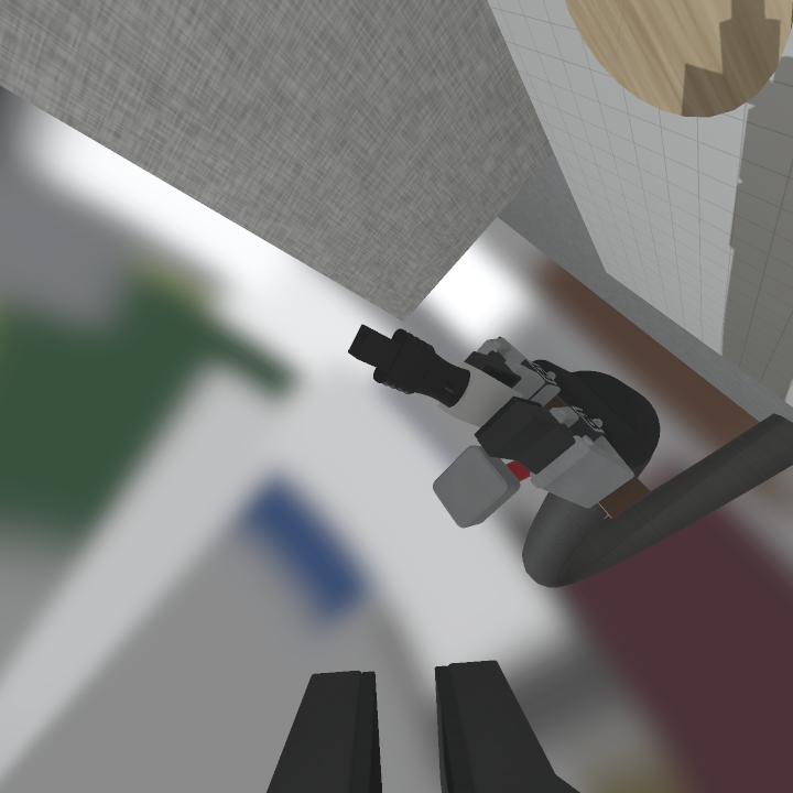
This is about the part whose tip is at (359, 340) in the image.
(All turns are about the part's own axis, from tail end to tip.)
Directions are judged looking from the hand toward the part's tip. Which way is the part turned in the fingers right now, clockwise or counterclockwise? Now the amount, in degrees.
clockwise, 19.8°

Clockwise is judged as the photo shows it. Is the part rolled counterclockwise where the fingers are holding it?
yes

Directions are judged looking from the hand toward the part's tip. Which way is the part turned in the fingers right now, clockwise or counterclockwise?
clockwise

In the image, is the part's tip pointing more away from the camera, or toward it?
toward
